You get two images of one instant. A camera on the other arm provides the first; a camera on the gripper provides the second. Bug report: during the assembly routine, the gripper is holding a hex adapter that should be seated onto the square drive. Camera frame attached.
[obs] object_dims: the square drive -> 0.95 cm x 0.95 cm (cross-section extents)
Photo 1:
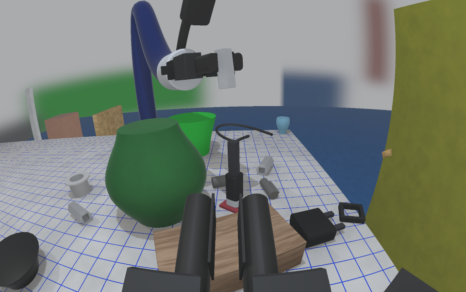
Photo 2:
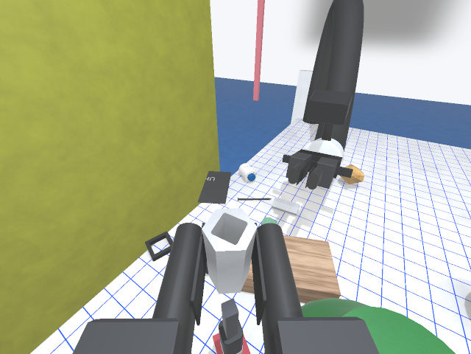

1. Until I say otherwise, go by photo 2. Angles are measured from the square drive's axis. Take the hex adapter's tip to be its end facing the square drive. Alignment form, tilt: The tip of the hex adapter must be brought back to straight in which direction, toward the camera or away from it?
The tip must be brought back 7° toward the camera.

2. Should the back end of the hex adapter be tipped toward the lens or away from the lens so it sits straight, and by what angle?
Away from the lens, 7°

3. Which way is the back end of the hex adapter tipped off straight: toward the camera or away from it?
The back end is tipped toward the camera.

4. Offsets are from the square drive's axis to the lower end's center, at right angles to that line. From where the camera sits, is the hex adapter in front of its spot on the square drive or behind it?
in front

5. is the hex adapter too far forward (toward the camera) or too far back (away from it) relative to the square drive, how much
too far forward, 7.0 mm

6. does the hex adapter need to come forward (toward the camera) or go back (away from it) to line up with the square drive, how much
back, 7.0 mm
